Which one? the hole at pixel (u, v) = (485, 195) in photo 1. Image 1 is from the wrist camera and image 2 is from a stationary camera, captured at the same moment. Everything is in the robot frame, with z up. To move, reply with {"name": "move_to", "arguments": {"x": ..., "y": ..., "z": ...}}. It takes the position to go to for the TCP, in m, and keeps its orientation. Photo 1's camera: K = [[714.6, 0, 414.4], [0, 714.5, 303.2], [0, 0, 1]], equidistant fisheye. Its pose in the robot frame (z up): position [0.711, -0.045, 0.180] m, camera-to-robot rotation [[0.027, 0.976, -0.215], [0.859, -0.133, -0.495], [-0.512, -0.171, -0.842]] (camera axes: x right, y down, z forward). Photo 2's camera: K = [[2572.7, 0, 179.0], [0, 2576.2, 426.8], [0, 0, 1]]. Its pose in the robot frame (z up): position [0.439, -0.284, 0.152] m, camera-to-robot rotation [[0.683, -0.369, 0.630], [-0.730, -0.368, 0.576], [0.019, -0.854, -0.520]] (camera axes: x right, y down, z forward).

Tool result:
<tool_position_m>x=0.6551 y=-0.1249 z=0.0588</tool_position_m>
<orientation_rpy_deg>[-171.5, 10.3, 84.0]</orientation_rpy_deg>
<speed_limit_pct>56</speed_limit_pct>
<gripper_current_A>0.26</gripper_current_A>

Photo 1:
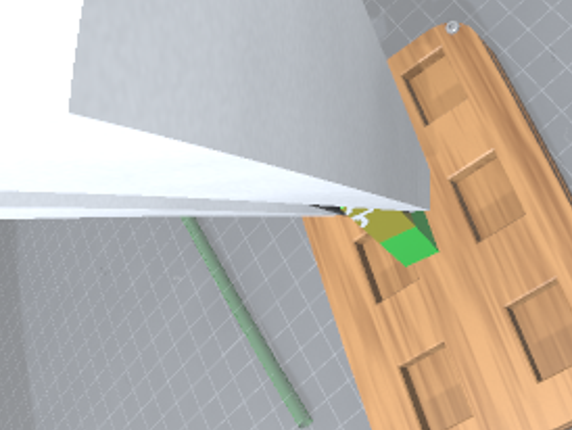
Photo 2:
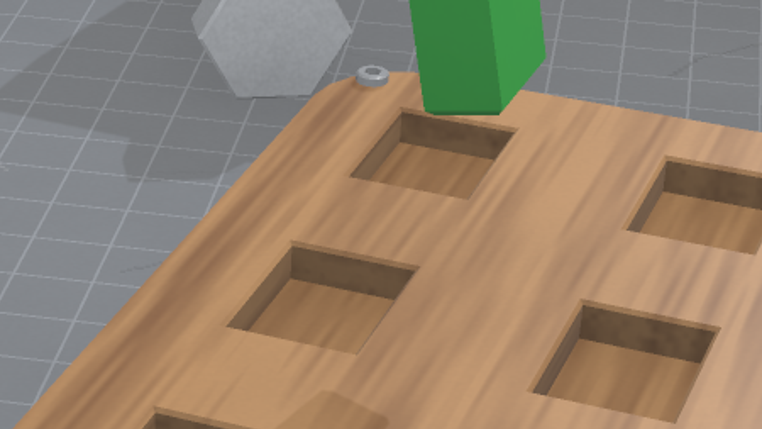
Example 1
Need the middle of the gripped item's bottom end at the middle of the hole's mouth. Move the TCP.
{"name": "move_to", "arguments": {"x": 0.6394, "y": -0.1156, "z": 0.0355}}
